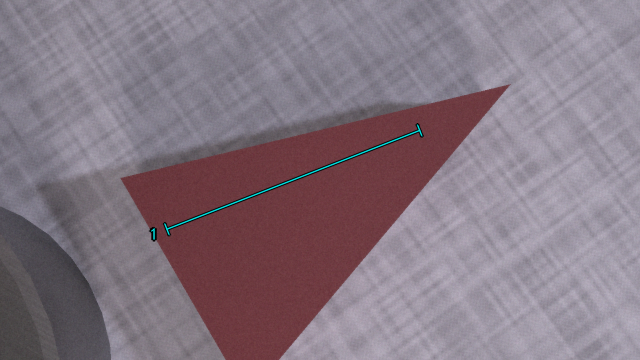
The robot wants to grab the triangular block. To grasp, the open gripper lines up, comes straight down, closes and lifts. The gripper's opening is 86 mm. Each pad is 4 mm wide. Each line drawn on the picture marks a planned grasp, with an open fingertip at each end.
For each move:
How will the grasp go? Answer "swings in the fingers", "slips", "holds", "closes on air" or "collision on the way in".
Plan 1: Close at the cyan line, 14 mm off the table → collision on the way in
